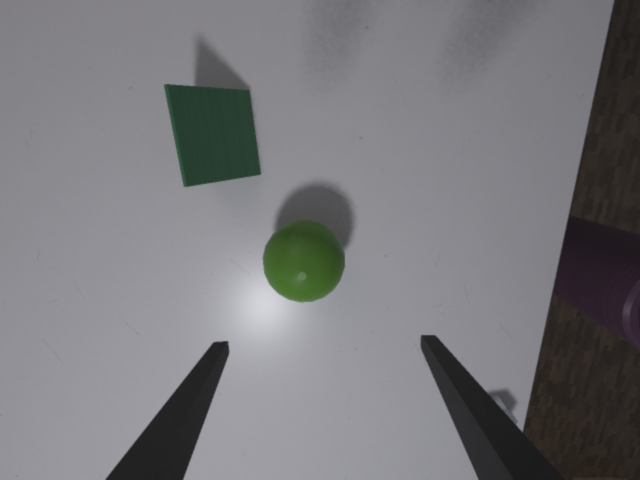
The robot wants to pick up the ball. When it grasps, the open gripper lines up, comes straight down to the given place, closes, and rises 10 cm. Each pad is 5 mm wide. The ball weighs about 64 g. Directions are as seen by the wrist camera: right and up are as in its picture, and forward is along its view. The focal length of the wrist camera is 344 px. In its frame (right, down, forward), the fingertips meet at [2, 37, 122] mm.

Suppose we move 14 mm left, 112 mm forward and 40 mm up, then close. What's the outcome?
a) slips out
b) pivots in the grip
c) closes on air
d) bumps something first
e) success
a

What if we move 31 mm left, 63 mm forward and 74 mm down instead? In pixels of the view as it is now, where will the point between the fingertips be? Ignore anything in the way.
[265, 445]
